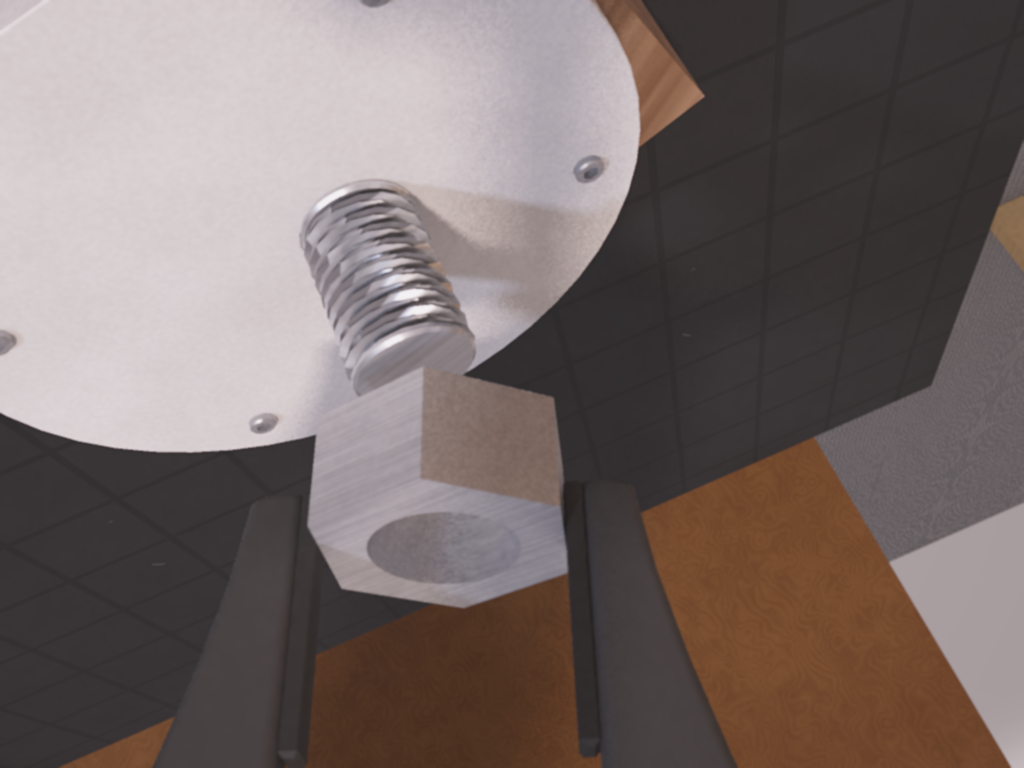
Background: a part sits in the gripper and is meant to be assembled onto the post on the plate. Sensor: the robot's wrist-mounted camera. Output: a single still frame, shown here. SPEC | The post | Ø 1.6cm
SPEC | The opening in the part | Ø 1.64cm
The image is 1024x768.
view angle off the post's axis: 59°
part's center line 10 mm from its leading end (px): [444, 520]
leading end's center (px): [445, 442]
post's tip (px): [416, 370]
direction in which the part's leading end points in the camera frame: [-0.03, -0.81, 0.59]
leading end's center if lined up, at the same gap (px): [444, 442]
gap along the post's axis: 10.3 mm
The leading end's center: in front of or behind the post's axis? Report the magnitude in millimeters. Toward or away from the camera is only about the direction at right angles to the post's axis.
behind, 0.1 mm
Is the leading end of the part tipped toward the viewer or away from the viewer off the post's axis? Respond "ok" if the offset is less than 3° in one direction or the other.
away
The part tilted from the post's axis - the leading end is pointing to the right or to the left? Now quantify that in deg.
right, 19°
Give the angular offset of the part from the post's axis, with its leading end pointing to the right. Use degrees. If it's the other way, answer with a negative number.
19
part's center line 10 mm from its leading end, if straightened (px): [475, 518]
